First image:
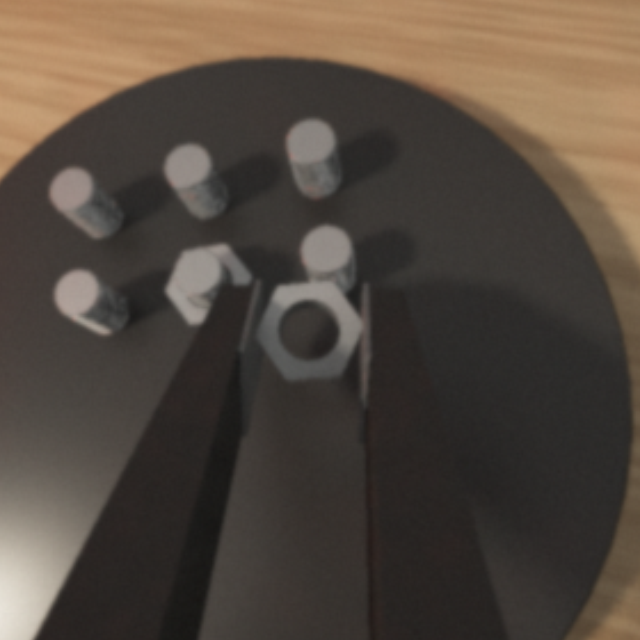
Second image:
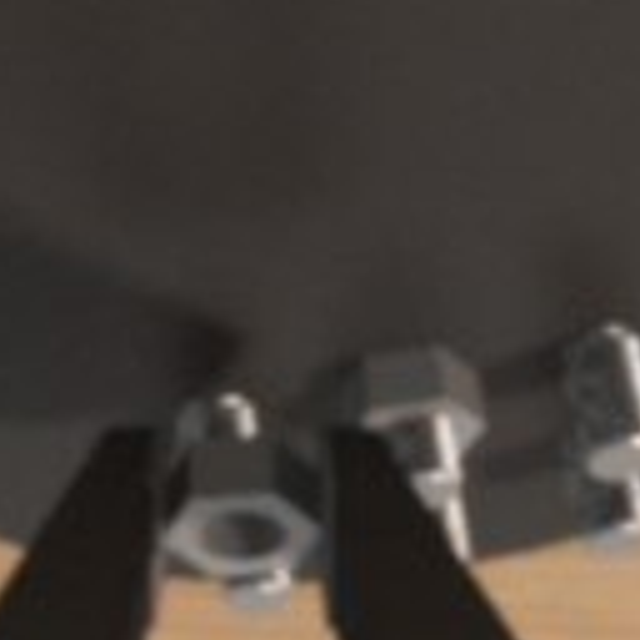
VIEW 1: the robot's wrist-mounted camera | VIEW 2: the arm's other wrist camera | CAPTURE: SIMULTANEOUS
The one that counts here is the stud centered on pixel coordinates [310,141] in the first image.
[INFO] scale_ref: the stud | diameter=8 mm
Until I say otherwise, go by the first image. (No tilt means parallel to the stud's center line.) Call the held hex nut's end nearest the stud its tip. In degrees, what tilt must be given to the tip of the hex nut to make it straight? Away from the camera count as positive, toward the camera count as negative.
-6°
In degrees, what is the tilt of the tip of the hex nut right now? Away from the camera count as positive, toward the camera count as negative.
+6°
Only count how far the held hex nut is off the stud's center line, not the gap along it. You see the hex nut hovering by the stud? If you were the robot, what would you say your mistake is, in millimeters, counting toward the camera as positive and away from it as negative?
+31.1 mm
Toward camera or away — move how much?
31.1 mm away from the camera.
